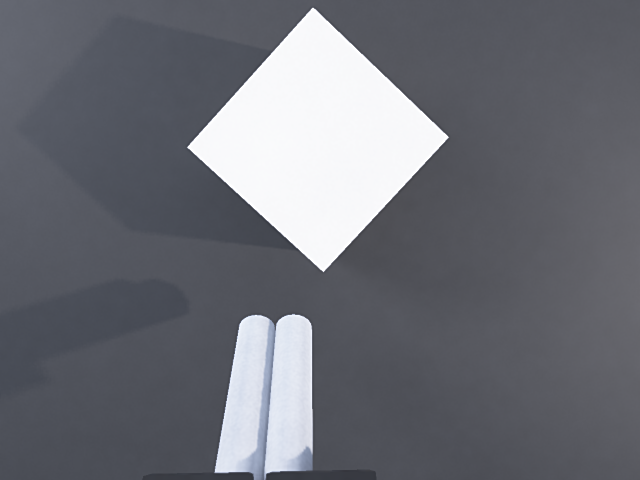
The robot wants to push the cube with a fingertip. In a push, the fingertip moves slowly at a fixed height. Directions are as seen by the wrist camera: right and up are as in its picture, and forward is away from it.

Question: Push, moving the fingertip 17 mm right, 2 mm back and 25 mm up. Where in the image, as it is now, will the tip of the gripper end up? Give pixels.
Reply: (344, 230)

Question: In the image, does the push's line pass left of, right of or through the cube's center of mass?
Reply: Right of it

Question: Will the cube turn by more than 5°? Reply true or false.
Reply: true

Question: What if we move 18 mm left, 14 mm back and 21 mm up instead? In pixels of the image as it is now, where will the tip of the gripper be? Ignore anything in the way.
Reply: (192, 245)

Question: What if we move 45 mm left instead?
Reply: (98, 326)
